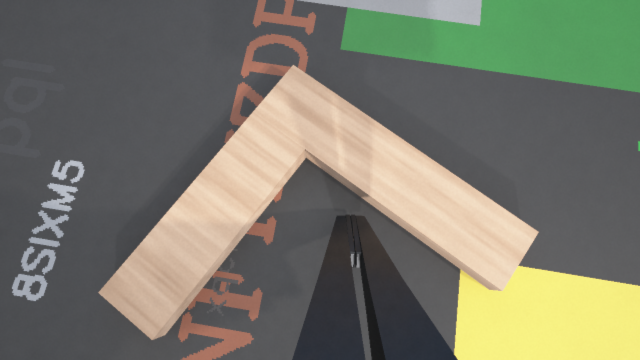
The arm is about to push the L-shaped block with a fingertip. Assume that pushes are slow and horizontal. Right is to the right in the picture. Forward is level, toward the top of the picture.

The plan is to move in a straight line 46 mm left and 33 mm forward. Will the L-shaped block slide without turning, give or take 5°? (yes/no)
yes
